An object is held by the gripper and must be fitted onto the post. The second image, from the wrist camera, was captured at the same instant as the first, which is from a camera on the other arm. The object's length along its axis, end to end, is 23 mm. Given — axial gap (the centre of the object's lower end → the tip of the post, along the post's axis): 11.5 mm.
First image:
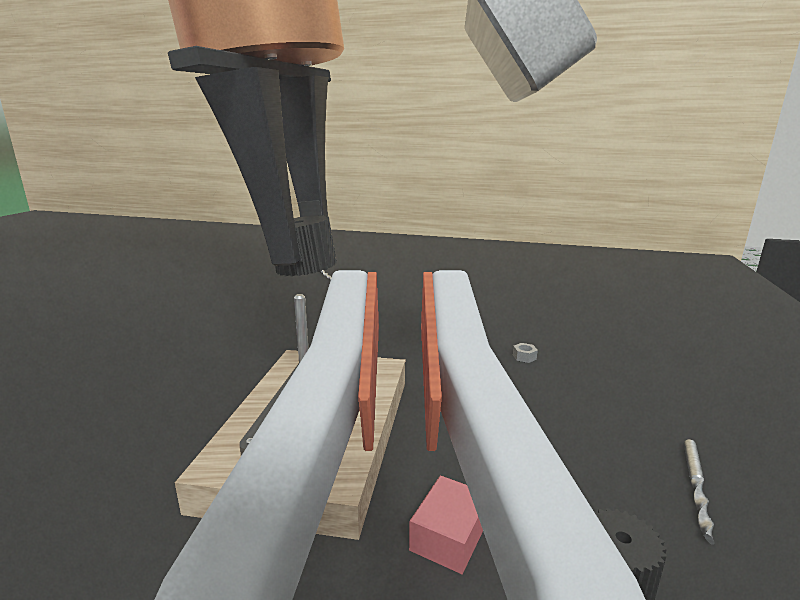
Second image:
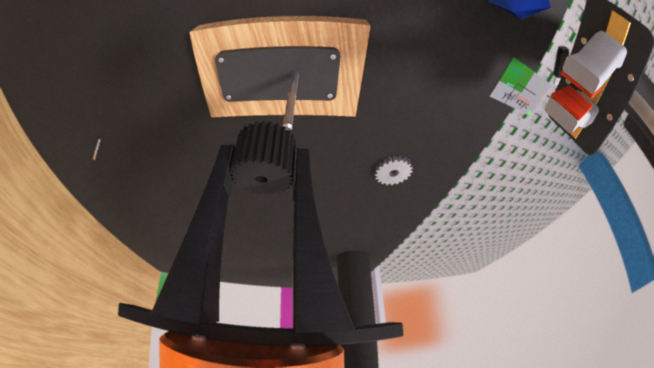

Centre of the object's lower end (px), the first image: (306, 266)
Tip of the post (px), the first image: (299, 294)
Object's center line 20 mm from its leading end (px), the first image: (299, 227)
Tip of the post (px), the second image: (287, 128)
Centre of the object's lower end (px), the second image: (266, 141)
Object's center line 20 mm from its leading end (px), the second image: (262, 174)
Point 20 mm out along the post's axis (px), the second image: (283, 154)
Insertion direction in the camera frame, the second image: [-0.03, -0.80, 0.61]
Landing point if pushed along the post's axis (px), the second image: (269, 127)
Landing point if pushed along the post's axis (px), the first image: (308, 288)
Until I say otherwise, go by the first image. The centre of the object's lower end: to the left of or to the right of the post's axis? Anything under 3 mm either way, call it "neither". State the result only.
Right
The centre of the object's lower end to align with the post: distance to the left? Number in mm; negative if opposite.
+4.5
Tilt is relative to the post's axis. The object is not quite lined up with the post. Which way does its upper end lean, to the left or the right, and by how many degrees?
To the left, 7°
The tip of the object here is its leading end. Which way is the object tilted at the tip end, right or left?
Right
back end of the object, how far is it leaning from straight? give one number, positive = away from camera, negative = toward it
+2°
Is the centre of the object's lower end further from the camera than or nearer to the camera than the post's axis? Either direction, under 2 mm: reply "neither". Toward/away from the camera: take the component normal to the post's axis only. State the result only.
Further
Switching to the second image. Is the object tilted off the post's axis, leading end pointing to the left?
Yes
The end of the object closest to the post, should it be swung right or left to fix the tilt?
It should be swung right.
